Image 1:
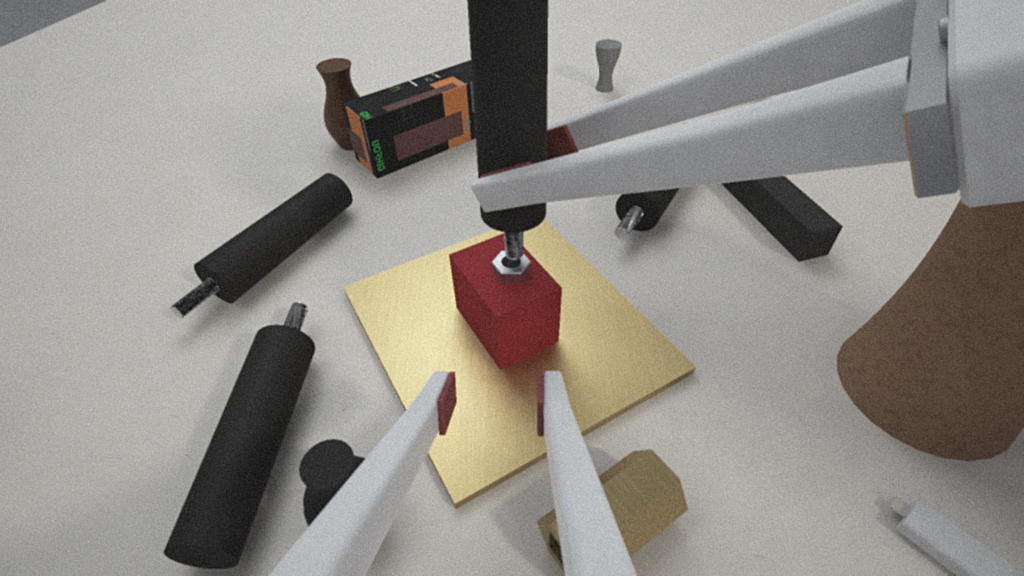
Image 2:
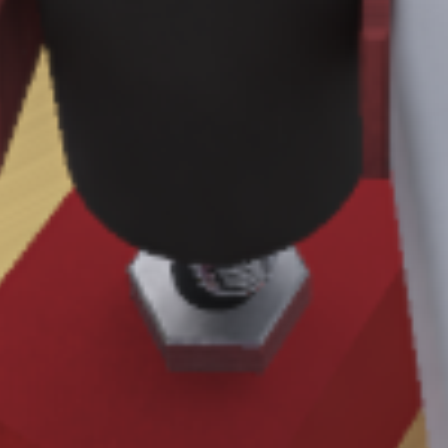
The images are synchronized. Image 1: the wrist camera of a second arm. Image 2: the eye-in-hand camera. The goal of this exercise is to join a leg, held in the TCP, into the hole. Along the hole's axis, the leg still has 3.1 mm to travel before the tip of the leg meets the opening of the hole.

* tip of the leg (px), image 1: (514, 254)
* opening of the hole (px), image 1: (511, 261)
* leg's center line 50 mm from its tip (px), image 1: (511, 148)
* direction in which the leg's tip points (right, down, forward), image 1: [0.02, 0.70, 0.71]
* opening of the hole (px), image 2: (217, 267)
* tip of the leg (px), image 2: (233, 258)
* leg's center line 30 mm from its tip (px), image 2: (211, 68)
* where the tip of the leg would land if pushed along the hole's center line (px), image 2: (235, 275)
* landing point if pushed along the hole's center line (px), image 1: (514, 259)
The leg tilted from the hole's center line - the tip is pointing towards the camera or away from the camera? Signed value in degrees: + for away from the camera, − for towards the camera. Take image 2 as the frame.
0.0
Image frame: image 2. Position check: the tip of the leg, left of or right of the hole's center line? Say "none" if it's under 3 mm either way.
none
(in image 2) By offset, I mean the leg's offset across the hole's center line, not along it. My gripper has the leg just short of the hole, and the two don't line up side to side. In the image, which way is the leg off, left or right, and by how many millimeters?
Right, 1.5 mm
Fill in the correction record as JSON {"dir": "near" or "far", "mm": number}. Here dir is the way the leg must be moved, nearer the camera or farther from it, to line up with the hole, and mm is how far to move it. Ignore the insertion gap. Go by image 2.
{"dir": "far", "mm": 1.0}
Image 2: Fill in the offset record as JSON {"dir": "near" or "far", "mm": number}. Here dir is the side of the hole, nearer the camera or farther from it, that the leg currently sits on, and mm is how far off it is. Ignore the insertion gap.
{"dir": "near", "mm": 1.0}
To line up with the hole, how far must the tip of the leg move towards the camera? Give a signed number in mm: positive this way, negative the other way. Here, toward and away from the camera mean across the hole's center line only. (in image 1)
1.1
